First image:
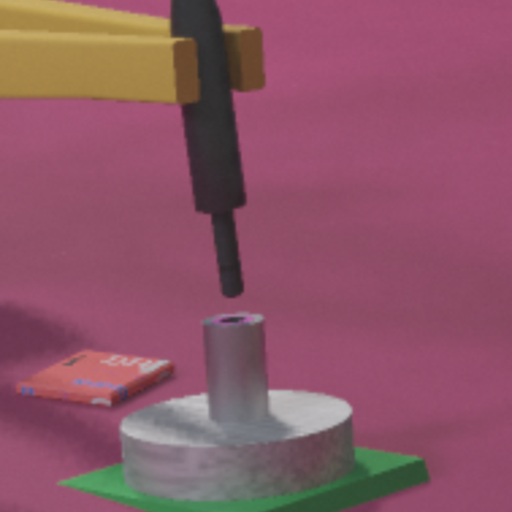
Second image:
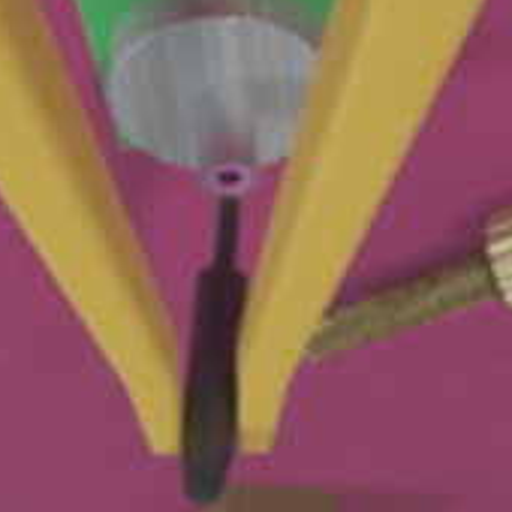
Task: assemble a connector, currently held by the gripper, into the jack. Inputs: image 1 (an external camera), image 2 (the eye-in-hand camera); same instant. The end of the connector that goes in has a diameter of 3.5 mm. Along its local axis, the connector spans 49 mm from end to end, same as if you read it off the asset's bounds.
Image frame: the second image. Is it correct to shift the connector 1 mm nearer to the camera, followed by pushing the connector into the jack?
No. Tilt the connector's tail end 5.5 degrees to the right, pivoting on its tip. Then make that move, and slide it straight in.
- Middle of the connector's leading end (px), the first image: (233, 295)
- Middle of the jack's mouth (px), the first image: (233, 319)
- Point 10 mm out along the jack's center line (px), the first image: (228, 255)
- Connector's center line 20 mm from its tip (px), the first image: (215, 167)
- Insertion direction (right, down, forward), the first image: [0.09, 0.96, 0.27]
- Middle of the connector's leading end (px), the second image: (230, 200)
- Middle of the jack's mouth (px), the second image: (229, 177)
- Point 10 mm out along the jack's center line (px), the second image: (230, 232)
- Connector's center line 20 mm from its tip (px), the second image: (219, 314)
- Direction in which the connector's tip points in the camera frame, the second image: [0.08, -0.93, 0.37]
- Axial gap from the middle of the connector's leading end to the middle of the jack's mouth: 4 mm
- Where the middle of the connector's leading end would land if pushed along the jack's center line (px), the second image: (229, 179)
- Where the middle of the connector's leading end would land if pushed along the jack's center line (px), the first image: (235, 320)
